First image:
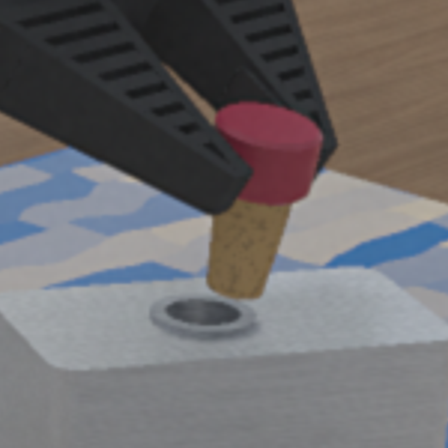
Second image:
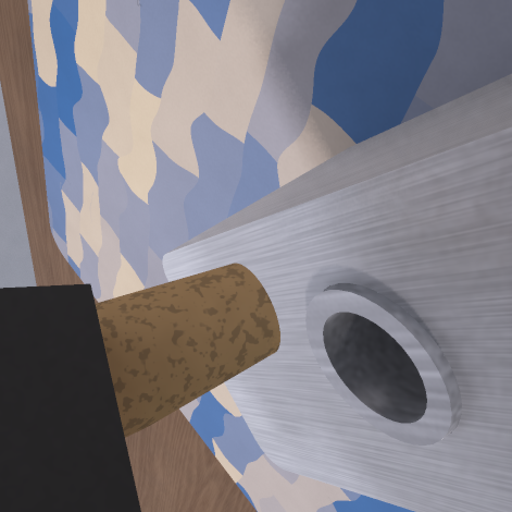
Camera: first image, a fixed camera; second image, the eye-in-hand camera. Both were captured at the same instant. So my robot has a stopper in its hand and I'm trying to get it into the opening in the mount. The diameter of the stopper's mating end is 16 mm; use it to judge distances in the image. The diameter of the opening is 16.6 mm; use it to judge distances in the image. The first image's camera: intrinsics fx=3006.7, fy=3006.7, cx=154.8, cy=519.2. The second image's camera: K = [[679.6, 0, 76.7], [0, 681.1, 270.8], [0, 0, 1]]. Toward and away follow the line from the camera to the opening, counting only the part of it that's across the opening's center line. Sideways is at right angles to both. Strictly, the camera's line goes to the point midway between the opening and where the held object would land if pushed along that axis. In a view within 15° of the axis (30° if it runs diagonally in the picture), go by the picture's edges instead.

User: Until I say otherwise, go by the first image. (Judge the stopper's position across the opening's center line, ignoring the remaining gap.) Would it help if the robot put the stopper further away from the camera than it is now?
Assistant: Yes
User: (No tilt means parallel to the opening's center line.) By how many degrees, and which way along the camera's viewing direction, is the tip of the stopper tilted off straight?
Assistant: 5° away from the camera
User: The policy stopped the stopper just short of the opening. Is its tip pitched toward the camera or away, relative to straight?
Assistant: Its tip is pitched away from the camera.
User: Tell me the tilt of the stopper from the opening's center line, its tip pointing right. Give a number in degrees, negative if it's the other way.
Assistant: -7
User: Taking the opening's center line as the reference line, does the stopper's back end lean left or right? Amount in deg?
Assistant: right, 7°
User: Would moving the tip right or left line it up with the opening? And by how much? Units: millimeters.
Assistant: left, 6.3 mm
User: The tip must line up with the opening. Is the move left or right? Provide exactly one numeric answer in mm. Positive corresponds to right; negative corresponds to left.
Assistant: -6.3
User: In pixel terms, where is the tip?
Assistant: x=234, y=287
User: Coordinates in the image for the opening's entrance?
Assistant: x=203, y=312
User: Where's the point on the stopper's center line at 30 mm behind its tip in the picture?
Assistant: x=262, y=156
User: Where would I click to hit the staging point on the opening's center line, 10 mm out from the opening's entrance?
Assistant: x=206, y=268
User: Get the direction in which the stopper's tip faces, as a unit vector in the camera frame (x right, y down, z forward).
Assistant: [-0.18, 0.86, 0.48]
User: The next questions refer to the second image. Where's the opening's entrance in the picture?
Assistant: x=371, y=367
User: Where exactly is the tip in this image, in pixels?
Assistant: x=251, y=308
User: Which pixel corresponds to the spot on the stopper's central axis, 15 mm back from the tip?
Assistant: x=145, y=354
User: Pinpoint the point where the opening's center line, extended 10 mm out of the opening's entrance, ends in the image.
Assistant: x=314, y=407
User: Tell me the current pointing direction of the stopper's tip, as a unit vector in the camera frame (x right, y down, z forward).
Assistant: [0.91, -0.36, 0.19]
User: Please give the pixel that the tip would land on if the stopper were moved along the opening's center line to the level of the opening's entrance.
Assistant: x=315, y=268
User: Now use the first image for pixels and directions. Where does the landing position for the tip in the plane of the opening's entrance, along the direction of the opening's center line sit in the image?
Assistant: x=231, y=335
